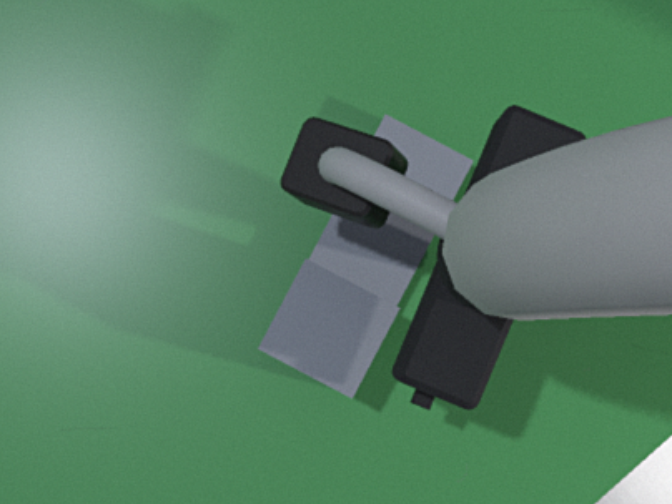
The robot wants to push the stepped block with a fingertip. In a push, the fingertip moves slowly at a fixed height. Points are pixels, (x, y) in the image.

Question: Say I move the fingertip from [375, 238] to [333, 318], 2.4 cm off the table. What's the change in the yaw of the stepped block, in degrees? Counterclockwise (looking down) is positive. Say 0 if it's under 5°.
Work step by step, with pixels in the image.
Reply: In the image, it goes mostly down.
The center of mass is at [348, 290].
The push's line passes through the center of mass.
Pushing down, through the center of mass, slides it with almost no turn.
Answer: 0
